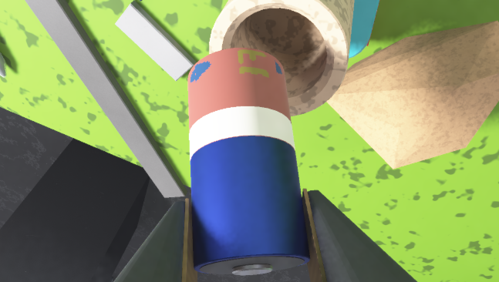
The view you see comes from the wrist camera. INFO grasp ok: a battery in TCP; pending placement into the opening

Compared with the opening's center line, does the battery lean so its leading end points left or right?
Left

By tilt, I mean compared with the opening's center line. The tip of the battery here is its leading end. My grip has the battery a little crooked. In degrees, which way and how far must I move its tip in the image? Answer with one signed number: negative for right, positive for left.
-23°

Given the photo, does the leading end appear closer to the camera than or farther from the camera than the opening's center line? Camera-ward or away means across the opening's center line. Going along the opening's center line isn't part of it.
Farther

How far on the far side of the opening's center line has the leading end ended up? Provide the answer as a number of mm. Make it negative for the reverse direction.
4.9

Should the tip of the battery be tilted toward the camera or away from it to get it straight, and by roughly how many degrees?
Away from the camera, 16°
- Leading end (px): (236, 79)
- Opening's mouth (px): (275, 60)
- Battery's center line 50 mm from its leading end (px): (252, 266)
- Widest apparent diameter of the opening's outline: 99 px
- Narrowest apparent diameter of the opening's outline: 89 px
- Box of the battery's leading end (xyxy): [187, 46, 284, 106]
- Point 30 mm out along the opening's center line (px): (252, 129)
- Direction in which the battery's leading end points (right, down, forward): [-0.07, -0.93, 0.35]
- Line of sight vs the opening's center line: 31°
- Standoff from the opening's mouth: 8.0 mm
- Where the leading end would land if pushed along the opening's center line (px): (243, 64)
